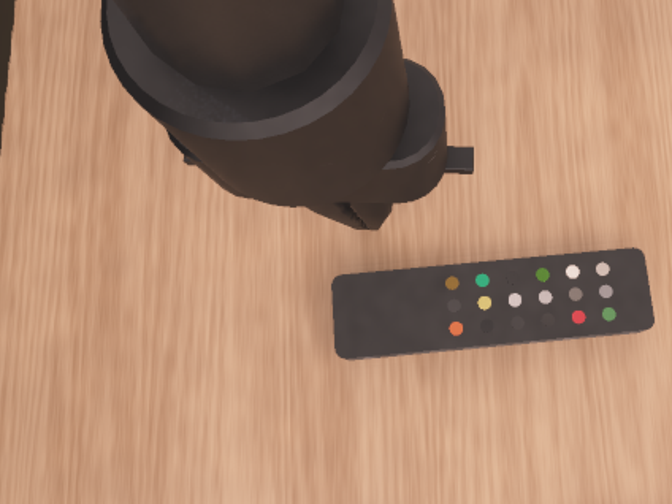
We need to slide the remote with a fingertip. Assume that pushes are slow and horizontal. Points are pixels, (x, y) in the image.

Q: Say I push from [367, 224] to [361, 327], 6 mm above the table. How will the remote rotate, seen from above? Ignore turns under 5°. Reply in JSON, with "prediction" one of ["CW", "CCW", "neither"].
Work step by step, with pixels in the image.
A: In the image, it goes mostly down.
The center of mass is at [491, 304].
The push's line passes left of the center of mass.
Pushing down, left of the center of mass, turns it counterclockwise.
Answer: {"prediction": "CCW"}
